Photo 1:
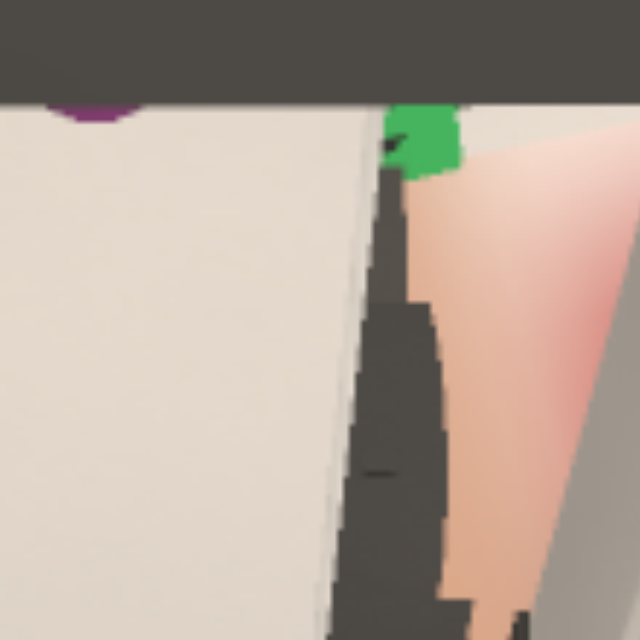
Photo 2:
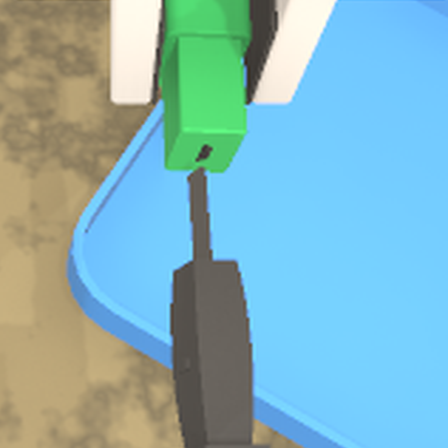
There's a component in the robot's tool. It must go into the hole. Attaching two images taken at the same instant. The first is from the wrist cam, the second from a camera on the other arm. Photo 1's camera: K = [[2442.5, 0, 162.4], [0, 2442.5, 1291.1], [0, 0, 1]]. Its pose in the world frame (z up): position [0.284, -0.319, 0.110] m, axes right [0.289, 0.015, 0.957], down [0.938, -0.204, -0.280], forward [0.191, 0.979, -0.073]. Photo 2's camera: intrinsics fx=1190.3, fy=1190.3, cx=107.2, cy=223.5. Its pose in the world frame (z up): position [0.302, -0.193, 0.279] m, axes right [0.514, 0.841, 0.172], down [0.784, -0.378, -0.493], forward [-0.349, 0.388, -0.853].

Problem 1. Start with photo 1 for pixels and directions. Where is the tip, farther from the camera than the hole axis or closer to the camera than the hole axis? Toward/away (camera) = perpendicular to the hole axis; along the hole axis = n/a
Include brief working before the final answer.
Photo 1: tip at (370, 168), hole at (368, 150)
Photo 2: tip at (197, 170), hole at (204, 153)
Let g be the gap along the axis, d the offset away from photo 1's camera, and s the offset to the right in photo 1
s ≈ 0.0 mm
In photo 1 it looks 1.4 mm out along the axis: 0.75 g + 0.66 d = 1.4
In photo 2 it looks -1.2 mm across the axis (right is positive): 0.97 d + 0.24 s = -1.2
Solving: g = 3.0 mm, d = -1.2 mm
So: Closer

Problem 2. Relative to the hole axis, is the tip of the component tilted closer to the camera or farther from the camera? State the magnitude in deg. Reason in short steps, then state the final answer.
Tip at (370, 168)
30 mm back along its center line: (376, 511)
If it were straight, that would be at (418, 493)
The difference has a component of 12.3 px farther from the camera
At about 7.67 px/mm, that's 12.3 / 7.67 = 1.6 mm
Its rear end leans asin(1.6 / 30) = 3° that way, so its tip points closer to the camera
So: Closer, 3°

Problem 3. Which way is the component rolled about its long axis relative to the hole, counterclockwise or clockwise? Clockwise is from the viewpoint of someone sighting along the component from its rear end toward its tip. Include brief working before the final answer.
Across its tip, its midline runs from (338, 169) to (402, 168)
Matched to the hole, that would run from (339, 173) to (402, 164)
So it's rolled about 11° clockwise
So: Clockwise

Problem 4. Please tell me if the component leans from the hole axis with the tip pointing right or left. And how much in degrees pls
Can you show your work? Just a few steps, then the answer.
Tip at (370, 168)
30 mm back along its center line: (376, 511)
If it were straight, that would be at (418, 493)
The difference has a component of 43.8 px left
At about 13.29 px/mm, that's 43.8 / 13.29 = 3.3 mm
Its rear end leans asin(3.3 / 30) = 6° that way, so its tip points right
So: Right, 6°
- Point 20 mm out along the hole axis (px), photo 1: (399, 360)
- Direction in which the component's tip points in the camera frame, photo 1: [0.00, -0.98, 0.22]
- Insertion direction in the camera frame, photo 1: [-0.10, -0.95, 0.29]
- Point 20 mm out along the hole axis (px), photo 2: (211, 282)
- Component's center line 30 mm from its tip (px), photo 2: (212, 375)
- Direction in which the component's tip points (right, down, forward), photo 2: [-0.05, -0.97, 0.24]
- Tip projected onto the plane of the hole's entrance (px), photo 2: (196, 152)
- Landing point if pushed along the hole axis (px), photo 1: (366, 139)
